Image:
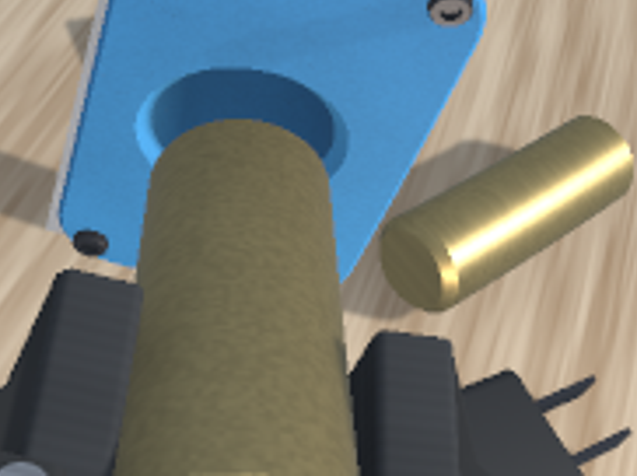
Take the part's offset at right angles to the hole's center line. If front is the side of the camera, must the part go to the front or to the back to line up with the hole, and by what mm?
To the back, 1.8 mm.
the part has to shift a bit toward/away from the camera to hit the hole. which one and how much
away, 1.8 mm
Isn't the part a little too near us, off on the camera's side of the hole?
Yes
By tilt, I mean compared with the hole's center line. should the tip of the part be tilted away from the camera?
no
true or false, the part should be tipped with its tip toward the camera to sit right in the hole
true
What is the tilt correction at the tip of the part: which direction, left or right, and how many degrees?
Right, 3°
